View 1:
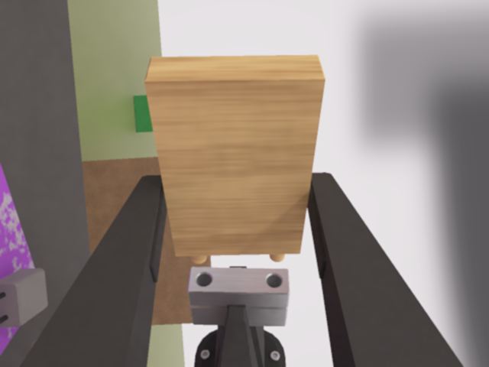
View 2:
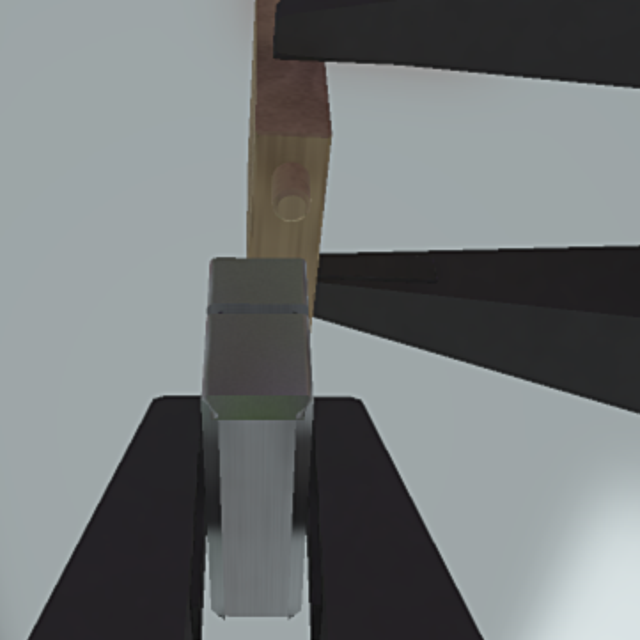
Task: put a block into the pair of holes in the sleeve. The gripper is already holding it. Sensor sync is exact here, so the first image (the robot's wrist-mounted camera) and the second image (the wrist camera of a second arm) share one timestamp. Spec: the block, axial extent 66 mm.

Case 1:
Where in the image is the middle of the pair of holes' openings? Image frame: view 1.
(239, 279)
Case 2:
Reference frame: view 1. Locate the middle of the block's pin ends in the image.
(238, 257)
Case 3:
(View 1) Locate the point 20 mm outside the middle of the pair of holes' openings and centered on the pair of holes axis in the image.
(238, 243)
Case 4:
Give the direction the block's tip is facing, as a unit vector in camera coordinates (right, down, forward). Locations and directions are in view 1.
[0.00, 0.72, 0.70]
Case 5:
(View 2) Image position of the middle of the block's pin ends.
(285, 286)
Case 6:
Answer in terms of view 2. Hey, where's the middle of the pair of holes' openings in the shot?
(257, 374)
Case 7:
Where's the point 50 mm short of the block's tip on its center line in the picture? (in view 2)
(280, 105)
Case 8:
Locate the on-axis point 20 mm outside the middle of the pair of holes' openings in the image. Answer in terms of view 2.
(257, 275)
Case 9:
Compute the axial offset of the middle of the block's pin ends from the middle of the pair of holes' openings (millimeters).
17.6 mm
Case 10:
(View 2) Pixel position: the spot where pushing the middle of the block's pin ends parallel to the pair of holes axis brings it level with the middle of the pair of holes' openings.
(287, 375)
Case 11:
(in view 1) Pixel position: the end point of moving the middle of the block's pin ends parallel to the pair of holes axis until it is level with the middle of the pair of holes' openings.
(238, 288)
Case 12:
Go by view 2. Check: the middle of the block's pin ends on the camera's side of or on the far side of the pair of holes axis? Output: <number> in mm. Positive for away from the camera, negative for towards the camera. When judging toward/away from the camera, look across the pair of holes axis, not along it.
0.1
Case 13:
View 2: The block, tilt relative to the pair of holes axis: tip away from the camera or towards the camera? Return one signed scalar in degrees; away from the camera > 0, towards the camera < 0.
0
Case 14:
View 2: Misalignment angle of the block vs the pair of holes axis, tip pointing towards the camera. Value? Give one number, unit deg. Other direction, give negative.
0
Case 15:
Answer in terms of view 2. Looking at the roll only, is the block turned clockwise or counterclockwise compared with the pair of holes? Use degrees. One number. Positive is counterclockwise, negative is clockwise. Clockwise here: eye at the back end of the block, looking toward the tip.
3
